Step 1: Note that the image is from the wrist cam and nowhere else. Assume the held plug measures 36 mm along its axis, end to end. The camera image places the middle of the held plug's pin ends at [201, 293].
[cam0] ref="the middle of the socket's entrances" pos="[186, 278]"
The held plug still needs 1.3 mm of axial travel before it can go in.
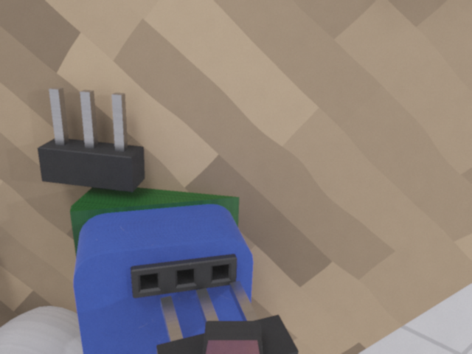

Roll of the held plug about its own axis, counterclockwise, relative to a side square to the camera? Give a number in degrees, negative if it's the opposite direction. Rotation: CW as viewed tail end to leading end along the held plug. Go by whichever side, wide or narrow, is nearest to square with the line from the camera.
-14.0
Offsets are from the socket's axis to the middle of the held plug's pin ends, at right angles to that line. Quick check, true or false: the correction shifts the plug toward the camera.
True
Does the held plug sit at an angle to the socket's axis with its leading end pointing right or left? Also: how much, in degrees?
3.0 degrees left
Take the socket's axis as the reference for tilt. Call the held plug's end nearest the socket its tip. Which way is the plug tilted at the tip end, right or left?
Left
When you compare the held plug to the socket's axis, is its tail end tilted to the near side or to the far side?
far side
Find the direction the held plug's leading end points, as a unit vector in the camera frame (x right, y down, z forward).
[-0.32, -0.47, 0.82]
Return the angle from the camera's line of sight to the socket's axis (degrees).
37.2
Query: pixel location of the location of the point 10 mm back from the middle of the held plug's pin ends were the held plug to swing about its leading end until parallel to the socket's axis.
[206, 312]
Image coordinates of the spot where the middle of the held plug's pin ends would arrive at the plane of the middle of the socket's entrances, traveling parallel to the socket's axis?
[200, 290]
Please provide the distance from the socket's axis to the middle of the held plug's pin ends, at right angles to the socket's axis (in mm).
7.6
